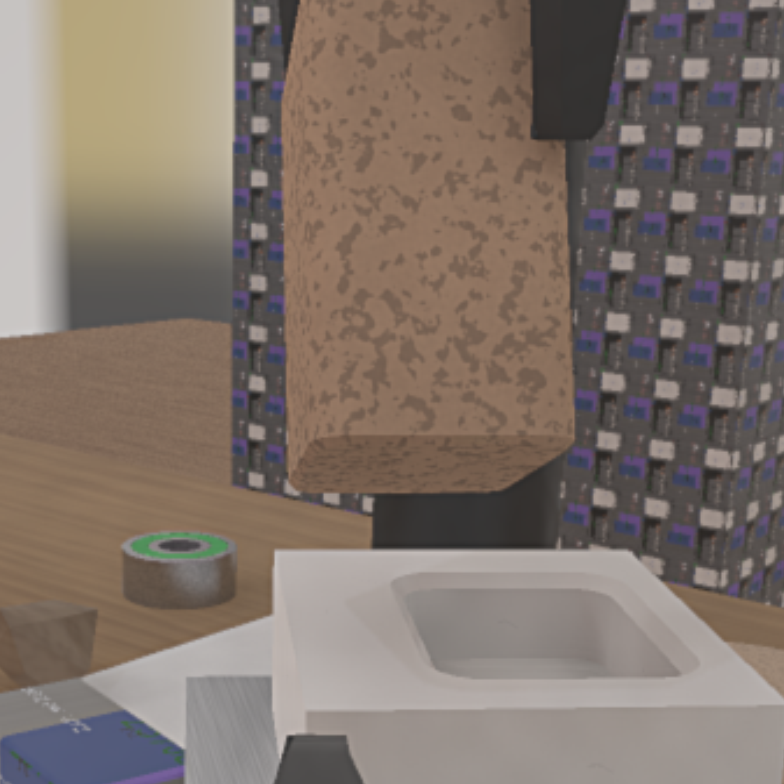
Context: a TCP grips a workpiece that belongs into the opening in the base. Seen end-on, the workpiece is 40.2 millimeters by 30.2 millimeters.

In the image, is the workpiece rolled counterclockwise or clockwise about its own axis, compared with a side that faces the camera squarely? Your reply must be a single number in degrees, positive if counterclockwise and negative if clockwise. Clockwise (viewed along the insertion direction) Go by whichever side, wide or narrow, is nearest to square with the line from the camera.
10

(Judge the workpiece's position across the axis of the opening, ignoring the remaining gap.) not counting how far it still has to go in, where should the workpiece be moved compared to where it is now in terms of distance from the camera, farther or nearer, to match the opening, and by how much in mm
farther, 13 mm

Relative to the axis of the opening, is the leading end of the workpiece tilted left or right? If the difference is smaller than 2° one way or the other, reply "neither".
right

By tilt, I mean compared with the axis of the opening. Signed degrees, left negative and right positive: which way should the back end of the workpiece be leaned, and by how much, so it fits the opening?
+5°

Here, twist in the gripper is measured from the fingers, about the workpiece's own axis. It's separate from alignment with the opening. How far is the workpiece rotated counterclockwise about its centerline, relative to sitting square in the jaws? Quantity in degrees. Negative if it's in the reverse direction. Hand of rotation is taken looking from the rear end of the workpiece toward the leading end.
-27

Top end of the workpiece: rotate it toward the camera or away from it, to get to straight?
Toward

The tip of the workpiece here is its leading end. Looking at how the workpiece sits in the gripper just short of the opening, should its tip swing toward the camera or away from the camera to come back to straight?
Its tip should swing 21° away from the camera.
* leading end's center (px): [420, 471]
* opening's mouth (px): [533, 619]
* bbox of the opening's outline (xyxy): [399, 575, 695, 674]
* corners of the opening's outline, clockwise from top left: [399, 576], [605, 575], [695, 671], [445, 674]
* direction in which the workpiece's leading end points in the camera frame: [0.02, 1.00, -0.09]
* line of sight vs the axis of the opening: 72°
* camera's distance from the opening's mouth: 19.9 cm
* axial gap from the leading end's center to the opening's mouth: 0.022 m
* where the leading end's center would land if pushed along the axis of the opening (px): [413, 644]
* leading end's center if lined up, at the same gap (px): [544, 456]
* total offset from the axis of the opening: 0.020 m
